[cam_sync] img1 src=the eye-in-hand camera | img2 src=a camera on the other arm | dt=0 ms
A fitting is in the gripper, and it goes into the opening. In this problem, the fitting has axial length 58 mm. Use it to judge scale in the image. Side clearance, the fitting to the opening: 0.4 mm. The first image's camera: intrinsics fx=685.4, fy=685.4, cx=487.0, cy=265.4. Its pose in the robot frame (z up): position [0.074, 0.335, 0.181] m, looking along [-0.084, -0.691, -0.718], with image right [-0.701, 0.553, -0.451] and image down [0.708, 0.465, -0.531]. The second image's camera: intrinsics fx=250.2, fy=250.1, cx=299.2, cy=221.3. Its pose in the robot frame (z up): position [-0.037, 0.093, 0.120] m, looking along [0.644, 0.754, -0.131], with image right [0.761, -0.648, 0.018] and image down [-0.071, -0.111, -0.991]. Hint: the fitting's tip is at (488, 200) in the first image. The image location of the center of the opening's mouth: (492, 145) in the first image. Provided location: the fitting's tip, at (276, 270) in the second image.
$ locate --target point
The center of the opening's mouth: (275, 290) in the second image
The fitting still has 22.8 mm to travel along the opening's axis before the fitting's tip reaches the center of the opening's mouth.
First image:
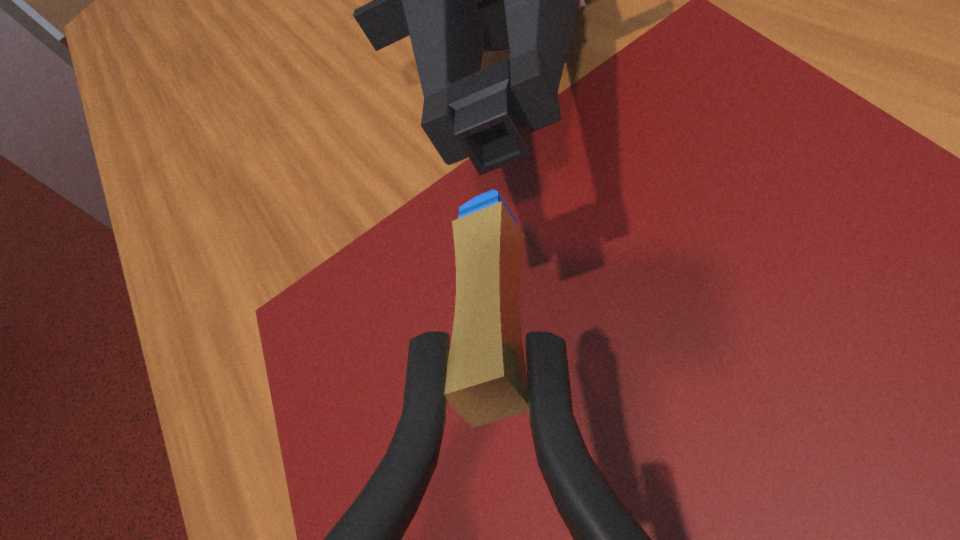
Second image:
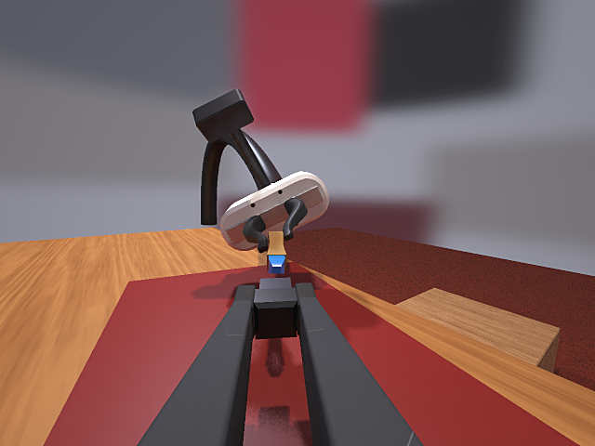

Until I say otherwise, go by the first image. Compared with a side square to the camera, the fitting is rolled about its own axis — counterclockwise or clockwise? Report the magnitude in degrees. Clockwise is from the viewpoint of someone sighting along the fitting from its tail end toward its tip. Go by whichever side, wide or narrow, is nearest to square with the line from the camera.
counterclockwise, 28°
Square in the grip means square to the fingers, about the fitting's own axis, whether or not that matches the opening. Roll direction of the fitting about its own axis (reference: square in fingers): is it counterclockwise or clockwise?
counterclockwise
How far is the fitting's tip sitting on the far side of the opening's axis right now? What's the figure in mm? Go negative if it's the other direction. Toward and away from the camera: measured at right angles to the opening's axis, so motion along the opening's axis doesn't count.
-0.2
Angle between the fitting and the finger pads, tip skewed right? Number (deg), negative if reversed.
0
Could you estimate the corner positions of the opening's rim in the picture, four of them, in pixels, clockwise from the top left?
(465, 137), (502, 122), (520, 153), (483, 167)
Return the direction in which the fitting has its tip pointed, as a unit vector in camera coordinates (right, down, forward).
[0.01, -0.70, 0.71]
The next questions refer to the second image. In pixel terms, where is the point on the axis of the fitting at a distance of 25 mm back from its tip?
(276, 253)
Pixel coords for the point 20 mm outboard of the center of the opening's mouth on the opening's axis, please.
(275, 273)
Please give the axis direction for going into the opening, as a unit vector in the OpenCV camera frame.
[0.10, 0.26, -0.96]
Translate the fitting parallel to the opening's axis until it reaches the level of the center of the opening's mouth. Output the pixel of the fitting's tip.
(277, 289)
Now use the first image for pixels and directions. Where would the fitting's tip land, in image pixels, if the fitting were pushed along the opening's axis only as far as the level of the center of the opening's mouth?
(488, 144)
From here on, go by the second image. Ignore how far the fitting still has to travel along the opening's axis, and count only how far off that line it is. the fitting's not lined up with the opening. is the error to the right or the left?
to the right
